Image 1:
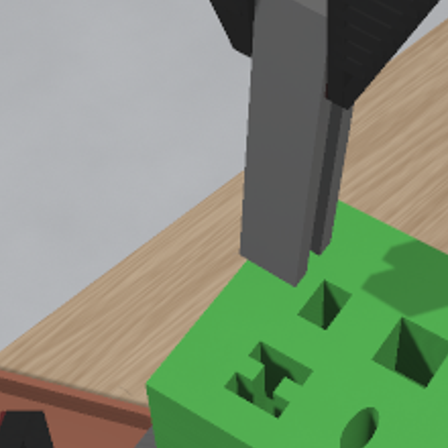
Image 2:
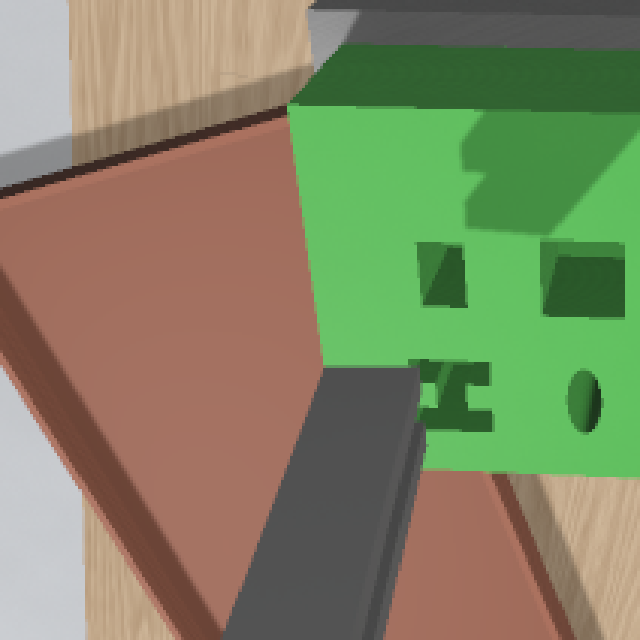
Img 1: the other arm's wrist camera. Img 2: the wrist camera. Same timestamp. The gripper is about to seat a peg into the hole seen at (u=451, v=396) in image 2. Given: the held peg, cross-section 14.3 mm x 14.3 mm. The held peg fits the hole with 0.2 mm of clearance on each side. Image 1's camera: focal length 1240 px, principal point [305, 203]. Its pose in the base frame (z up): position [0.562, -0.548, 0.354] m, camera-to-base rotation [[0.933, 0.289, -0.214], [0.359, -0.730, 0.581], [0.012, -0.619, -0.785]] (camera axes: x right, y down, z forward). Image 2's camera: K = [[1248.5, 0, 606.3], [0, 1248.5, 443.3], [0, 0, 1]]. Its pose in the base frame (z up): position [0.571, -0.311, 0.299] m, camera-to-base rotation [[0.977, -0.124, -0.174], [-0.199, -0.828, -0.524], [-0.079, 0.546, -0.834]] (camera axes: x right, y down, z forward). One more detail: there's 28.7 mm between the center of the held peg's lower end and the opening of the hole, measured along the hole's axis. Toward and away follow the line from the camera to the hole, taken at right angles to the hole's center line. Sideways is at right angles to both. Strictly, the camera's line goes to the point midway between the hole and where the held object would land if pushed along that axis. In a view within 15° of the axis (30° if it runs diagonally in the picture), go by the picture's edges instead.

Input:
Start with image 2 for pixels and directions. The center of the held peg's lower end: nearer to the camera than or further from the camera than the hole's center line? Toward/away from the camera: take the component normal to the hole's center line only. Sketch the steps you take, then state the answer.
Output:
Image 2: tip at [376, 406], hole at [451, 396]
Image 1: tip at [285, 248], hole at [268, 378]
Let g be the gap along the axis, d the offset away from image 2's camera, and s the offset to the right in image 2
s ≈ -10.8 mm
In image 2 it looks 5.4 mm out along the axis: 0.55 g + 0.84 d + 0.04 s = 5.4
In image 1 it looks 27.8 mm out along the axis: 0.5 g - 0.46 d - 0.73 s = 27.8
Solving: g = 28.8 mm, d = -11.9 mm
Answer: nearer

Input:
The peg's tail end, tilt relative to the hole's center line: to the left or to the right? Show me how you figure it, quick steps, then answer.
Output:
Tip at [376, 406]
50 mm back along its center line: [313, 623]
If it were straight, that would be at [280, 621]
The difference has a component of 30.8 px to the right
At about 8.38 px/mm, that's 30.8 / 8.38 = 3.7 mm
Its tail end leans asin(3.7 / 50) = 4° that way, so its tip points to the left
Answer: right
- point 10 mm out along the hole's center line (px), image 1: [268, 355]
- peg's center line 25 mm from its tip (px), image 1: [293, 179]
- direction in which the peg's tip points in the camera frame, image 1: [-0.08, 0.58, 0.81]
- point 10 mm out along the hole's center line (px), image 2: [440, 426]
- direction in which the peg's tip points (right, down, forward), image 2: [0.00, -0.55, 0.84]
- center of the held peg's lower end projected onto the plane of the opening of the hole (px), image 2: [415, 320]
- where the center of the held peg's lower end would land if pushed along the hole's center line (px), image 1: [285, 320]
